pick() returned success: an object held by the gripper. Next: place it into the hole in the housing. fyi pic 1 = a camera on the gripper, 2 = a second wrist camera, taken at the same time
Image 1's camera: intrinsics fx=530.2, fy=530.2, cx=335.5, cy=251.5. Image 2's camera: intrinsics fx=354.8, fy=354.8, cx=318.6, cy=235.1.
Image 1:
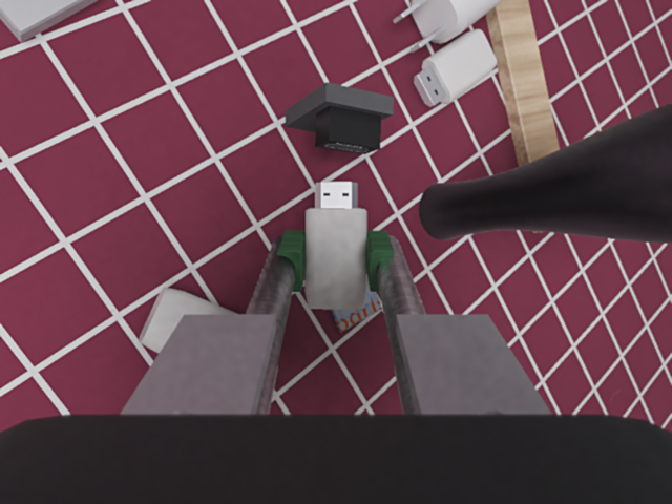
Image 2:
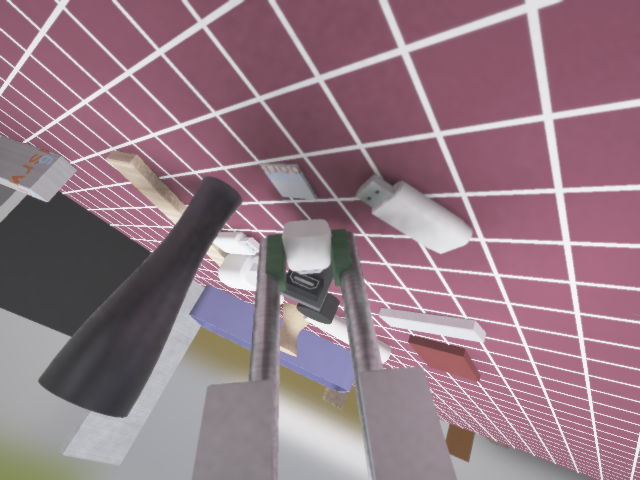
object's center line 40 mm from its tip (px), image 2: [306, 230]
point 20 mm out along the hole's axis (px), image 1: [346, 207]
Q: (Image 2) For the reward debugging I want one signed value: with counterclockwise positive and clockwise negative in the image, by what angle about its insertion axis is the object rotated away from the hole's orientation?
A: 28°
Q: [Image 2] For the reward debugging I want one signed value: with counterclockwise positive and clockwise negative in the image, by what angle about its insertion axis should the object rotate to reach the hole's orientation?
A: -28°
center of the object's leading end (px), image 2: [309, 269]
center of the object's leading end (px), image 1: [336, 182]
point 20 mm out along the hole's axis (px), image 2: [302, 266]
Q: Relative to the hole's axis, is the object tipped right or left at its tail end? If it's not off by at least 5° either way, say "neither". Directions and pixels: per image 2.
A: neither
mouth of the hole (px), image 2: [303, 280]
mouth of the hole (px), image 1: [347, 147]
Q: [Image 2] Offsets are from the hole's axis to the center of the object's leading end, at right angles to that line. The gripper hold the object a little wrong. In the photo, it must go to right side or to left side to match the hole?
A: Left side
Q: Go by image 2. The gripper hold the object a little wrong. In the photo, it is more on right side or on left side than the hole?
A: Right side
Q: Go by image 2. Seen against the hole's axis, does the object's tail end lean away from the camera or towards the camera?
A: away
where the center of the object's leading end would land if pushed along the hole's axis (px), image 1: [337, 148]
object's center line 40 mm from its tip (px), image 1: [335, 302]
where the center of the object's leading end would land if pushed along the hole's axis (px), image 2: [310, 277]
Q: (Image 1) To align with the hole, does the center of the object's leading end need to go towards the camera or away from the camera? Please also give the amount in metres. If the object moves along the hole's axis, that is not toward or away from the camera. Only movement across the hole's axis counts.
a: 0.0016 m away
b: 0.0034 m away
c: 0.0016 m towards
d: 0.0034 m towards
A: c
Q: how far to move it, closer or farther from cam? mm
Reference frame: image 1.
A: closer, 1.6 mm
